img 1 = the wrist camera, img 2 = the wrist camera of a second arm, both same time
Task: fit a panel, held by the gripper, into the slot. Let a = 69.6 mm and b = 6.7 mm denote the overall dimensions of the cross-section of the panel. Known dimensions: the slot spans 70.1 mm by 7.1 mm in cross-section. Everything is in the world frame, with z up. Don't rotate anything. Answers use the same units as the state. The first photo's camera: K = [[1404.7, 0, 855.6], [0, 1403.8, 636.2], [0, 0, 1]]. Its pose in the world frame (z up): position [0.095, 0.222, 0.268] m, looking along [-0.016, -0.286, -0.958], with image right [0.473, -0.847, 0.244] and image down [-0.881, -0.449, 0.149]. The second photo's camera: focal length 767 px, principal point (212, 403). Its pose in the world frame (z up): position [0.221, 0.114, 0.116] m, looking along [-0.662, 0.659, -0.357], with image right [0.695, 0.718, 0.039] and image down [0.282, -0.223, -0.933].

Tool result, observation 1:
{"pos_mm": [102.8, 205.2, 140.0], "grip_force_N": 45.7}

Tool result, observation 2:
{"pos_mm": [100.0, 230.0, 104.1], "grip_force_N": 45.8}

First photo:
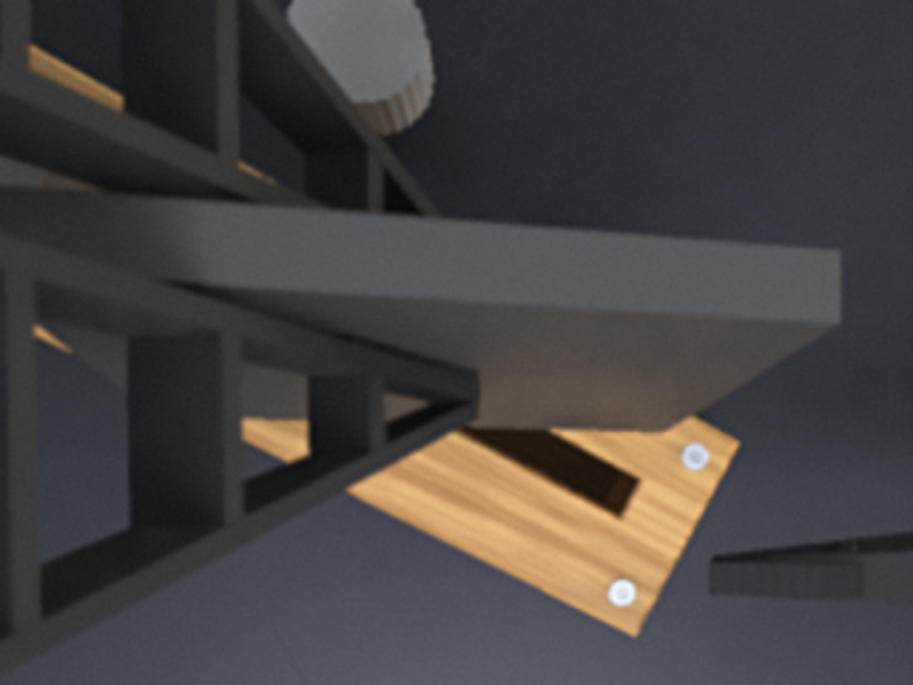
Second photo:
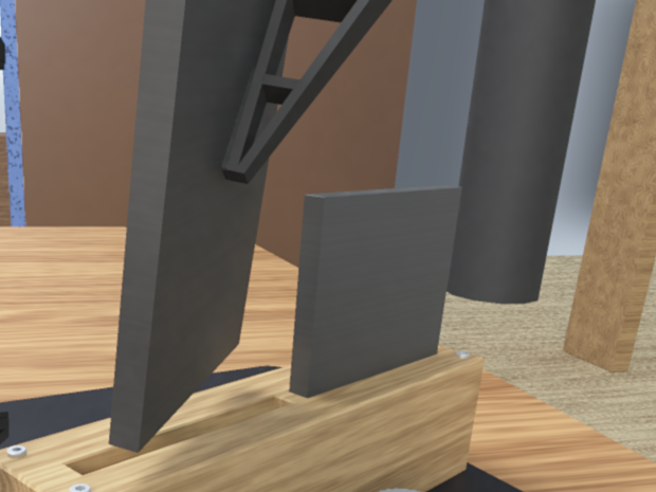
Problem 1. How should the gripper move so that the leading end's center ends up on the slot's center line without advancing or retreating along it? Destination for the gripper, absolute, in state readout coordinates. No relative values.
[101.7, 231.3, 104.1]

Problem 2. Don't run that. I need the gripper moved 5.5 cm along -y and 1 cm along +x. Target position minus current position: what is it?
[10.0, -55.0, 0.0]

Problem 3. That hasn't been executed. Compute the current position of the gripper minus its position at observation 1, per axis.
[-2.8, 24.8, -35.9]
